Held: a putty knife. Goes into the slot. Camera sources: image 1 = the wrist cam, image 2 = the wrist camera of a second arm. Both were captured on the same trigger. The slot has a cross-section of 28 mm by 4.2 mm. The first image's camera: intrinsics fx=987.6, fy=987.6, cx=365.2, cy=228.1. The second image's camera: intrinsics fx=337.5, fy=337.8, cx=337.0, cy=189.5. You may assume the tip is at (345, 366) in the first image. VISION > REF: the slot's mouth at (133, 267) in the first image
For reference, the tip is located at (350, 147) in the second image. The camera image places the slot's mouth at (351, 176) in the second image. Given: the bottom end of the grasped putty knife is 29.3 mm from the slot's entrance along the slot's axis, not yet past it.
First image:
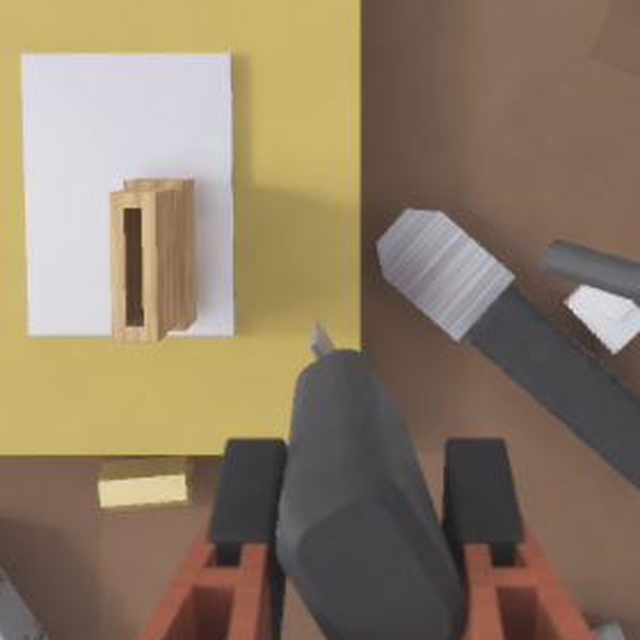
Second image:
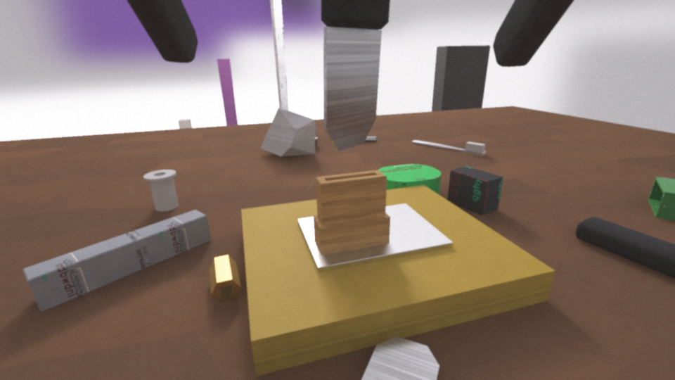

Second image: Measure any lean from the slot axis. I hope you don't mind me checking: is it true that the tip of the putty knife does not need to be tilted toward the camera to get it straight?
No
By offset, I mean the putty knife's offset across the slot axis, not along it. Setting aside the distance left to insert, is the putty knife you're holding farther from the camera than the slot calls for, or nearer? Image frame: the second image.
Nearer
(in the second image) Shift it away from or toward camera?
Away
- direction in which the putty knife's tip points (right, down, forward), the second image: [-0.02, 0.92, 0.40]
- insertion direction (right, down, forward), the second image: [0.02, 0.93, 0.37]
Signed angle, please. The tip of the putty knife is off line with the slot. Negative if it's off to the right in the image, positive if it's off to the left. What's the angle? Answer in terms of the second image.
2°
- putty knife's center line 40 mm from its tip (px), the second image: (355, 15)
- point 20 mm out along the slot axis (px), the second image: (351, 138)
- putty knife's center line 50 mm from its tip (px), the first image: (353, 428)
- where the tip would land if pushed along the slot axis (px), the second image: (351, 223)
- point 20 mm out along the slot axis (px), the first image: (111, 278)
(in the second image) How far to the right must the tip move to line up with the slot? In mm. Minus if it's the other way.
0
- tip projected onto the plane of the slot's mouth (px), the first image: (347, 339)
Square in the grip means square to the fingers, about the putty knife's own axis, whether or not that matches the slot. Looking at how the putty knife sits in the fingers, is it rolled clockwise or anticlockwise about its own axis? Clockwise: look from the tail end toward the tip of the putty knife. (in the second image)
anticlockwise
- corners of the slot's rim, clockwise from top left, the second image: (324, 178), (374, 172), (377, 174), (326, 181)
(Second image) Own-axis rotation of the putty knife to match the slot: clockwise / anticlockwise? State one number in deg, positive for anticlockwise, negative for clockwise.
-30
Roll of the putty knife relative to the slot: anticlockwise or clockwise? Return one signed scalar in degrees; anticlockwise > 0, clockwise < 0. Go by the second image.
30
